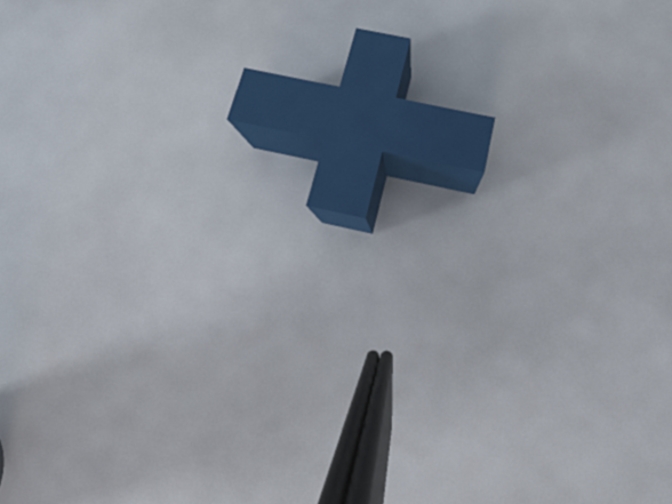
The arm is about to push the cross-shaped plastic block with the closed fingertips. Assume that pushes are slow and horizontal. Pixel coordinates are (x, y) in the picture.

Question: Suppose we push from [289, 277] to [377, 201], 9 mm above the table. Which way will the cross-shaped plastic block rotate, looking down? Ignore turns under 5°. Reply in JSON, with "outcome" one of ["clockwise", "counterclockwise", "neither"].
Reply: {"outcome": "counterclockwise"}
